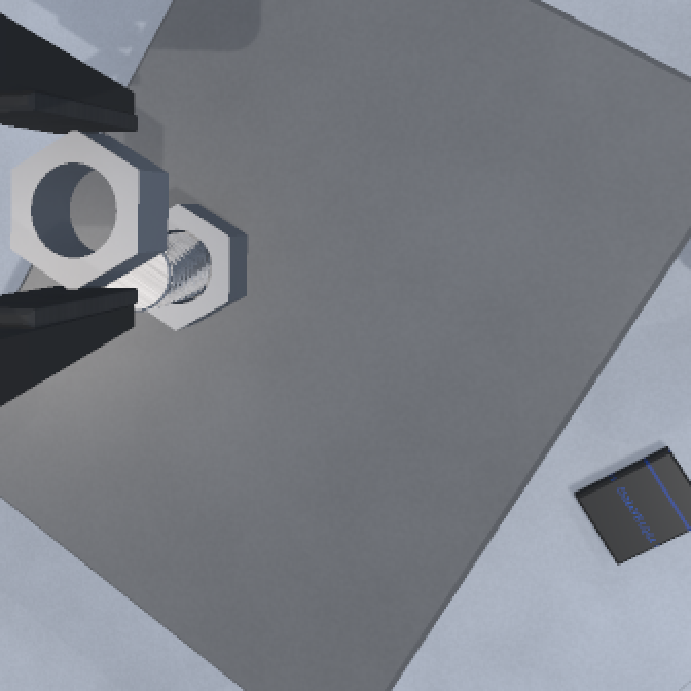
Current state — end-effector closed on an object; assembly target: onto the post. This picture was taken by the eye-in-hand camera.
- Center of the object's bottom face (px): (109, 210)
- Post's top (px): (135, 274)
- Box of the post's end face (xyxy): [102, 237, 169, 311]
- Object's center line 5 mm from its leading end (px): (88, 210)
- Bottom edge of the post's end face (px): (138, 311)
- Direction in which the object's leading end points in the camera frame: [0.26, 0.00, 0.97]
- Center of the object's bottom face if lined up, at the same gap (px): (117, 277)
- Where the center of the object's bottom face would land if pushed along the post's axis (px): (127, 210)
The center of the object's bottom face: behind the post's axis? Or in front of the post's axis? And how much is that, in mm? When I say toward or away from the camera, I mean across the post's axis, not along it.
0 mm
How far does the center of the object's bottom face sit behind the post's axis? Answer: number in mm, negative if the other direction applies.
0
